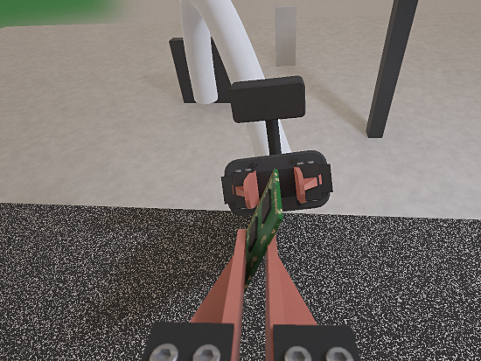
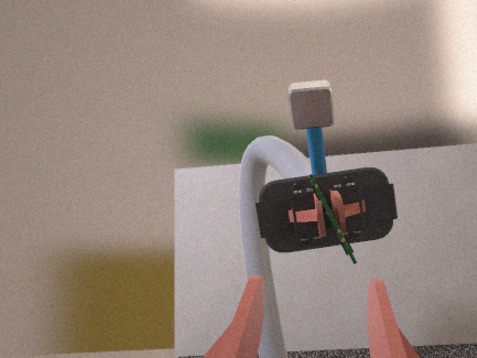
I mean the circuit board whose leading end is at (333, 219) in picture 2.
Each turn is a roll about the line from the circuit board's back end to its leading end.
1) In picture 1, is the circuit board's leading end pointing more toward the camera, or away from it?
Away
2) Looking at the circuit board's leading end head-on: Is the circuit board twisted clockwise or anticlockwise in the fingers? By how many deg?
19.1° anticlockwise
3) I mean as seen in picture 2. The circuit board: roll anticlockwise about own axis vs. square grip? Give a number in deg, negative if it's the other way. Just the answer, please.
19.1
